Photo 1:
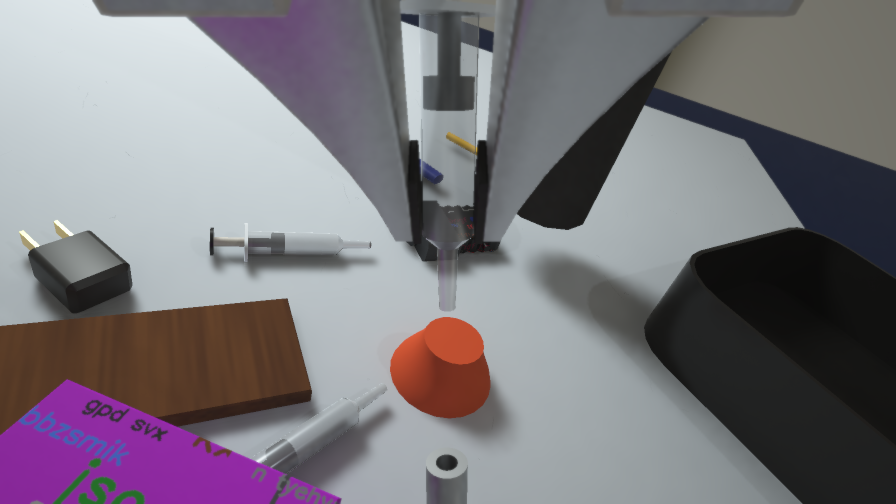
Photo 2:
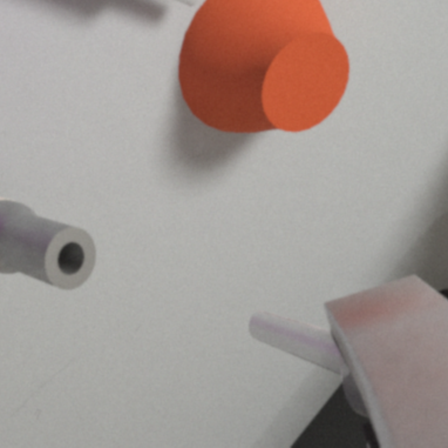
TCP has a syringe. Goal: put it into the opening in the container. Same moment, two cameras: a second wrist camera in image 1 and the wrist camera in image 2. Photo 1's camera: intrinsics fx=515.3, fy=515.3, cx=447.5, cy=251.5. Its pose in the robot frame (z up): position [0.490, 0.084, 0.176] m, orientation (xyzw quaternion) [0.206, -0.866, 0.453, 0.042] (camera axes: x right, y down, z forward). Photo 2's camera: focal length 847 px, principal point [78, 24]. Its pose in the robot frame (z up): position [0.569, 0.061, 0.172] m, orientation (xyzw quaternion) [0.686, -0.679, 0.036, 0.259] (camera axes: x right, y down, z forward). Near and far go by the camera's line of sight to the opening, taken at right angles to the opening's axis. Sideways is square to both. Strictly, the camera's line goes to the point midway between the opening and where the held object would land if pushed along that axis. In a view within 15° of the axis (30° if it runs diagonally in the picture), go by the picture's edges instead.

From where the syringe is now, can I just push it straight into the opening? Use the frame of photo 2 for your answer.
Yes. It's lined up and straight, so guide it straight in.
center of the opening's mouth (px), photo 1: [446, 462]
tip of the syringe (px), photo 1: [447, 307]
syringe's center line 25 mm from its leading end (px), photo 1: [448, 201]
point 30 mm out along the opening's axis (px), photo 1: [447, 363]
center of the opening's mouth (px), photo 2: [71, 258]
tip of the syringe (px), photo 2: [258, 324]
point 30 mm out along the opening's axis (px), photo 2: [184, 297]
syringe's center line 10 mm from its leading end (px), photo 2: [318, 345]
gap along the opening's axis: 45.2 mm
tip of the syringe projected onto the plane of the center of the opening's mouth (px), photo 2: [69, 259]
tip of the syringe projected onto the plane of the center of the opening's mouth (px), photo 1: [446, 463]
